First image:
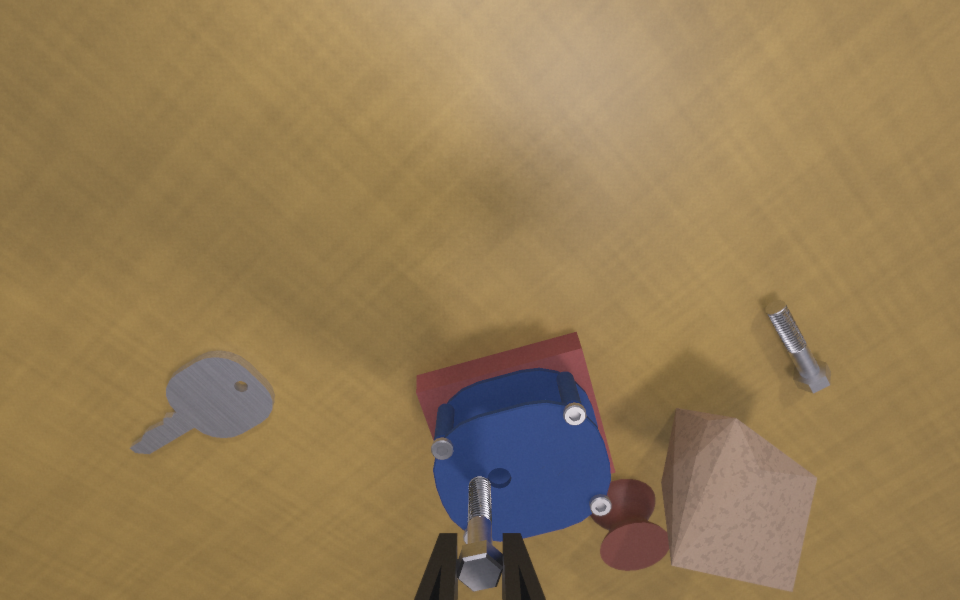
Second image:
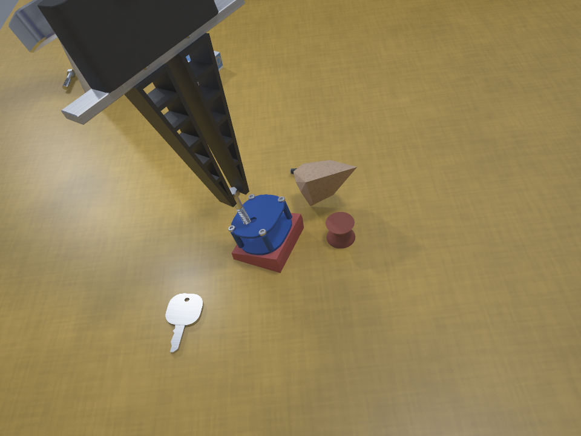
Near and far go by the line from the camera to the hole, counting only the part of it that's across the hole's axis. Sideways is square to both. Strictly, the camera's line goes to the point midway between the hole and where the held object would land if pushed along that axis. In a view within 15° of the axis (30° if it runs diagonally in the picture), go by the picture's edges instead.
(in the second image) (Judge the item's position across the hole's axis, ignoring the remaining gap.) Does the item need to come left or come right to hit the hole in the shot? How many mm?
Right, 5 mm

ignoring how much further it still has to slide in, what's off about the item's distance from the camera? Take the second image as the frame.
it's too close

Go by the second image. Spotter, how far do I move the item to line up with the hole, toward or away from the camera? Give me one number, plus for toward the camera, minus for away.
-3 mm

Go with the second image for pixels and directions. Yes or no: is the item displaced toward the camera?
Yes
